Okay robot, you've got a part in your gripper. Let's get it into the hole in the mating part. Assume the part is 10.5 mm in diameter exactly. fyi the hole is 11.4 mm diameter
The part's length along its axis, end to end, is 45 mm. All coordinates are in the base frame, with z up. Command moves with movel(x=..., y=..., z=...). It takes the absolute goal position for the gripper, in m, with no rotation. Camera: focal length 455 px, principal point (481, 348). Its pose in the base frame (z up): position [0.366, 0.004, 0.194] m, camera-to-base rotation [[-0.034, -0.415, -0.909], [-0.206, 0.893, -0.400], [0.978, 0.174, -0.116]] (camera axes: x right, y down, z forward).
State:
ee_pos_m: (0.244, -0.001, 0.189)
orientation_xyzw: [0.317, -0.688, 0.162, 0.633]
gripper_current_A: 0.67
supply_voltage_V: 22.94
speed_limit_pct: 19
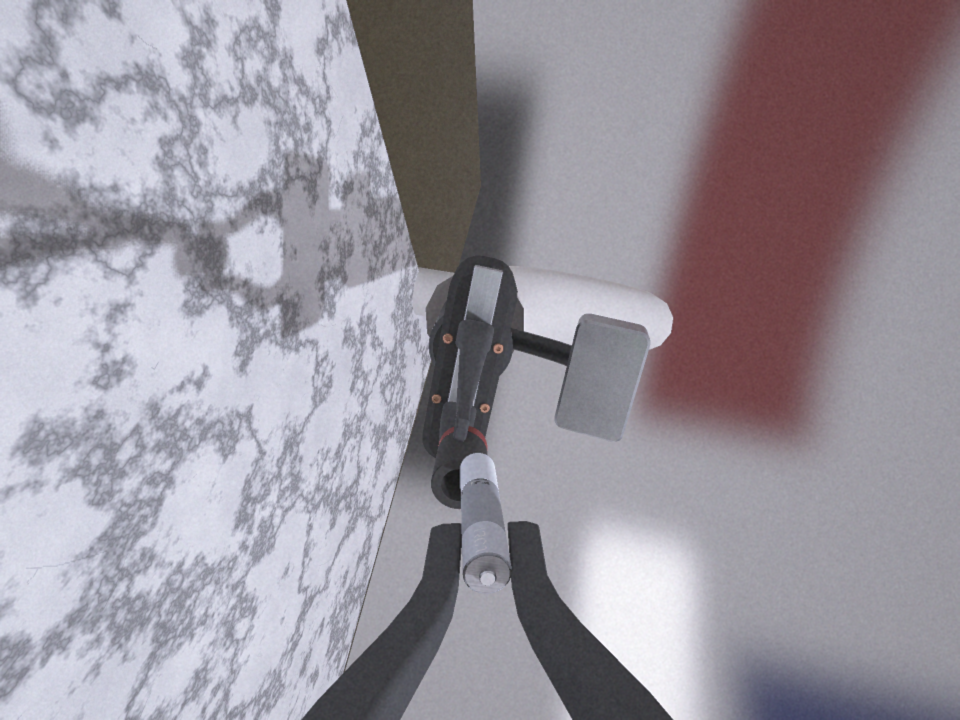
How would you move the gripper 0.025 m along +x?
movel(x=0.269, y=-0.001, z=0.189)
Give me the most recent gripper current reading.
0.67 A
